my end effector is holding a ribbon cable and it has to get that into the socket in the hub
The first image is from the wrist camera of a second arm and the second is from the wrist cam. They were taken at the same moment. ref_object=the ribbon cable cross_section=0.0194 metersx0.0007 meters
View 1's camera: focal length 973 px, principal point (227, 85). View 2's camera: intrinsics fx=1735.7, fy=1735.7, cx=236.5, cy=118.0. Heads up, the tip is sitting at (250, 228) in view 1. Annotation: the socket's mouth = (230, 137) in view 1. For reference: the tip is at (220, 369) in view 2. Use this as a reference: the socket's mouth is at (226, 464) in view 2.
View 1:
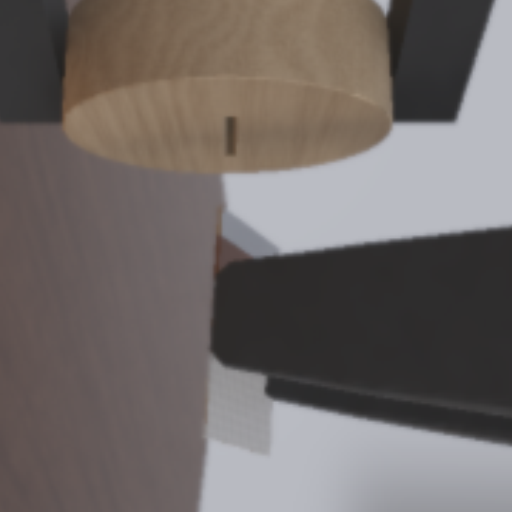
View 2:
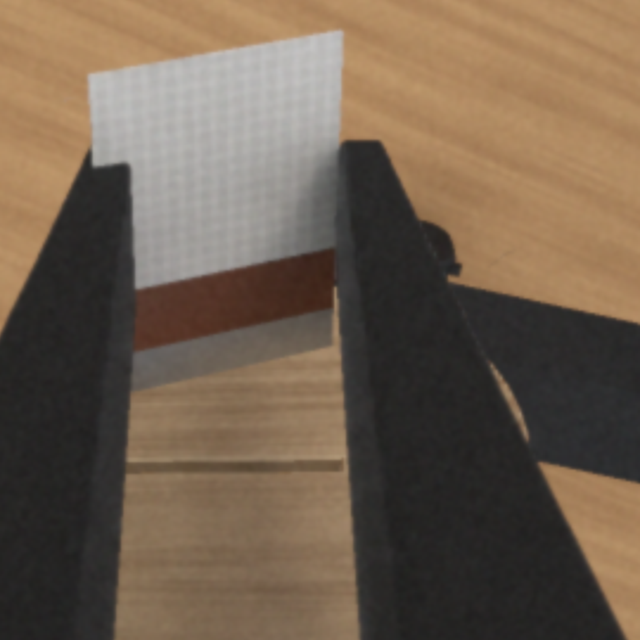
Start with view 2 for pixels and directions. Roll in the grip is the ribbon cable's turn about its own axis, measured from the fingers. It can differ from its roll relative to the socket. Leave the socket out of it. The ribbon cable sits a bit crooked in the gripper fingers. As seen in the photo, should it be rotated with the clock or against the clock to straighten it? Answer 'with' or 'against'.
with
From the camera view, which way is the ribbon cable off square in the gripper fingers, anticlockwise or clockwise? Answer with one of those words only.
anticlockwise
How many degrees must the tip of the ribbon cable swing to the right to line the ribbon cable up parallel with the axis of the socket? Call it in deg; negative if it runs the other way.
8
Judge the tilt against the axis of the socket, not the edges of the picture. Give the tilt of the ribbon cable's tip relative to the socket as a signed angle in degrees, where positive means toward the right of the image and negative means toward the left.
-8°
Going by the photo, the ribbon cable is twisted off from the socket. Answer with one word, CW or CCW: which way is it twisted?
CCW
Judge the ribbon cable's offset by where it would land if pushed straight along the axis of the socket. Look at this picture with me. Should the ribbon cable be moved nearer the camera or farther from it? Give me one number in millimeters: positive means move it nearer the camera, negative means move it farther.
-3 mm
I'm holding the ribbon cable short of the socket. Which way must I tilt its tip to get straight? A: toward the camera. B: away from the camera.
B
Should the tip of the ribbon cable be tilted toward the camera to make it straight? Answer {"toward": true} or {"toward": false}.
{"toward": false}
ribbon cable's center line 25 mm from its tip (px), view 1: (240, 411)
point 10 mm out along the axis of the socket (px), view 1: (230, 203)
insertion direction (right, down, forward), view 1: [0.00, -0.94, 0.33]
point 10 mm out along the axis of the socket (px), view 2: (210, 380)
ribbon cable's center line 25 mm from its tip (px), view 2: (218, 106)
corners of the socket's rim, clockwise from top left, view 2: (115, 459), (340, 457), (339, 469), (113, 471)
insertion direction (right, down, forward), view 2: [0.13, 0.82, 0.56]
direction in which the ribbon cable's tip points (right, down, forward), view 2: [0.00, 0.85, 0.52]
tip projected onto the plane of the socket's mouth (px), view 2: (242, 489)
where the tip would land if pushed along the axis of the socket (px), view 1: (250, 134)
